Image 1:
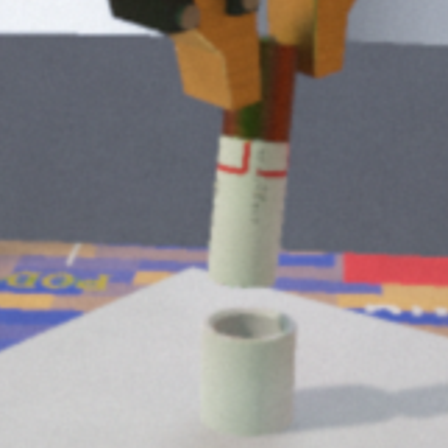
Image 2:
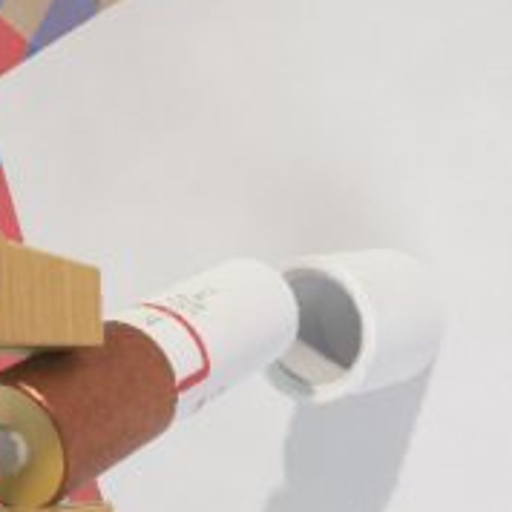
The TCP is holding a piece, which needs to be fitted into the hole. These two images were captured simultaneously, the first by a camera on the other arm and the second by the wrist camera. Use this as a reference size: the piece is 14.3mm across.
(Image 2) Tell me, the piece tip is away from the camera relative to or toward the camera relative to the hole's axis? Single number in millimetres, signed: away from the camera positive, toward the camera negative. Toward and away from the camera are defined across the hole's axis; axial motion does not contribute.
+1

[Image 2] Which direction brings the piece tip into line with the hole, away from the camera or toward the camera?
Toward

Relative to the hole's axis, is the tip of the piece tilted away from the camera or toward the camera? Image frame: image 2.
Away

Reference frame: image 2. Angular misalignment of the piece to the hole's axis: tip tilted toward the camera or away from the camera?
Away

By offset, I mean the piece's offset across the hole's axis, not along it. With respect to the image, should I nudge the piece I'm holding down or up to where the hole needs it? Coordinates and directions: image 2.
down

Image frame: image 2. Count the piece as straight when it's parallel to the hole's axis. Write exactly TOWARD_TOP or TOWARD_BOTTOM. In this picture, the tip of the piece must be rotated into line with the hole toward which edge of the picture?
TOWARD_BOTTOM

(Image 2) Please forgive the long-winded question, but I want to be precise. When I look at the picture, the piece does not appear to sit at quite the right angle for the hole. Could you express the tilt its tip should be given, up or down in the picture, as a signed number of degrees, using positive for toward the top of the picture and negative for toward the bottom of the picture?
-10.4°
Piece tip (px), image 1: [241, 282]
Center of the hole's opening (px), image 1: [248, 322]
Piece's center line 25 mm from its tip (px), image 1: [253, 162]
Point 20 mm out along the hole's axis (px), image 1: [250, 233]
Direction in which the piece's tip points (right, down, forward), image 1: [-0.10, 0.97, 0.21]
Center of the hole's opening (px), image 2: [308, 331]
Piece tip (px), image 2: [249, 311]
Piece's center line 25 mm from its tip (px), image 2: [146, 369]
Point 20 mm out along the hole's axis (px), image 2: [222, 349]
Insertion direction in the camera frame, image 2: [0.57, -0.18, 0.80]
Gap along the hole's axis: 11 mm
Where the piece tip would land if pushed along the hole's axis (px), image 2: [293, 303]
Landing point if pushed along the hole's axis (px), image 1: [240, 329]

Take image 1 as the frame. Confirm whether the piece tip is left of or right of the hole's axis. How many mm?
2 mm left

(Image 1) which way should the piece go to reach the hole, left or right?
right
